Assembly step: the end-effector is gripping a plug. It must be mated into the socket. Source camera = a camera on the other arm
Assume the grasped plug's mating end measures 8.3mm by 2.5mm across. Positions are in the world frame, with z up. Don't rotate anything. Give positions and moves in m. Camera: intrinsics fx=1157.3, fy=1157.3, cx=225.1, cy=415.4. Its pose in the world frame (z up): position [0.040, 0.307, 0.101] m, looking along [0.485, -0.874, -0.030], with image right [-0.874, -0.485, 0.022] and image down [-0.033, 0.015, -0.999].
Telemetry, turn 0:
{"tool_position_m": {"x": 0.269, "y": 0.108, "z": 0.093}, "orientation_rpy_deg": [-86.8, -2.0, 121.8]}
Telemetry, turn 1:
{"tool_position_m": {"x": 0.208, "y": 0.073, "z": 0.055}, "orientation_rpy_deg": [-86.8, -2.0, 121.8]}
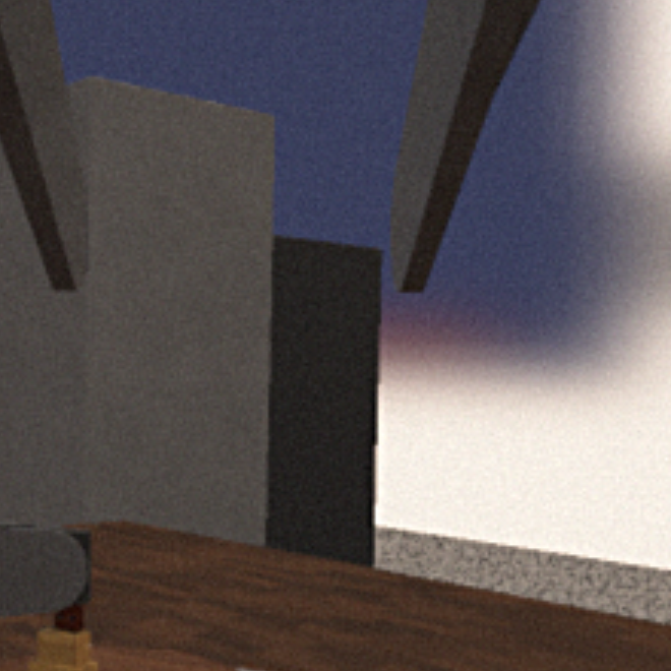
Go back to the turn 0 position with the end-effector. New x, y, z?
{"x": 0.269, "y": 0.108, "z": 0.093}
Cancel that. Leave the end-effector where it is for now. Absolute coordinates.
{"x": 0.208, "y": 0.073, "z": 0.055}
